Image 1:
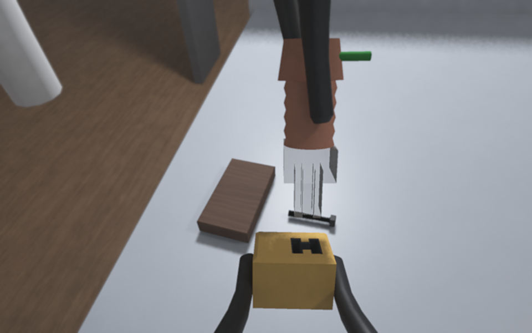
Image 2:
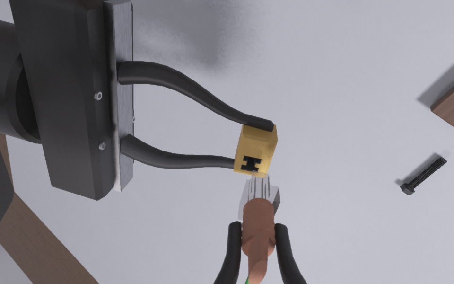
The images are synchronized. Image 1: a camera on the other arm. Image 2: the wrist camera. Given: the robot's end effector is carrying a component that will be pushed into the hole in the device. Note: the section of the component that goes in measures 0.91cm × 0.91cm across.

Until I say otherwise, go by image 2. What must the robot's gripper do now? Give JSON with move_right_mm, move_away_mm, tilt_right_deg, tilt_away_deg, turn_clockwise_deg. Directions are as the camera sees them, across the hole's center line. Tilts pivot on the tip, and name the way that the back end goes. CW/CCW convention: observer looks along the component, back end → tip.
{"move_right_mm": -4.5, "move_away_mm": -1.4, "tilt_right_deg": 1, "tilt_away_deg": 2, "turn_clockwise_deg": -1}
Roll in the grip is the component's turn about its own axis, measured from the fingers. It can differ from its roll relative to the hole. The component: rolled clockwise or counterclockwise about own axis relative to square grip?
Clockwise
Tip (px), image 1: x=306, y=212
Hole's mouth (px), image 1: x=305, y=245
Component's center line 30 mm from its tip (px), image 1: x=309, y=129
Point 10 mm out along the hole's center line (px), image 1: x=307, y=219
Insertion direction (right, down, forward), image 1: [-0.01, 0.96, 0.29]
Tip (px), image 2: x=258, y=178
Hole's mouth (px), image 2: x=250, y=164
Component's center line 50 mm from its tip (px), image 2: x=257, y=256
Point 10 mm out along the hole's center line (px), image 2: x=250, y=175
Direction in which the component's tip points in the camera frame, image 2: [0.11, -0.51, 0.85]
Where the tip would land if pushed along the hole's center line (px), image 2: x=258, y=166
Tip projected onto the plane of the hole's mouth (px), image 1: x=305, y=238
